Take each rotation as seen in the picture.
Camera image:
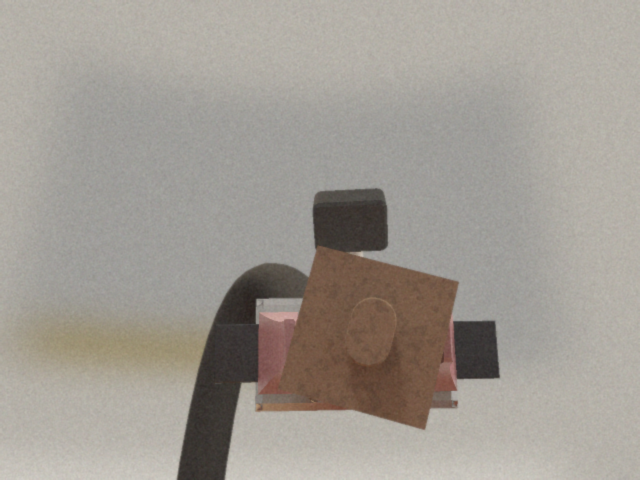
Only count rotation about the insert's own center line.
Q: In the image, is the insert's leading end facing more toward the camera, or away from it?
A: toward

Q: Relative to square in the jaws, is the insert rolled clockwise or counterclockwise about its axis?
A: clockwise

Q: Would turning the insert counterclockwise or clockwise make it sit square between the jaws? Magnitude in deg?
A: counterclockwise, 16°
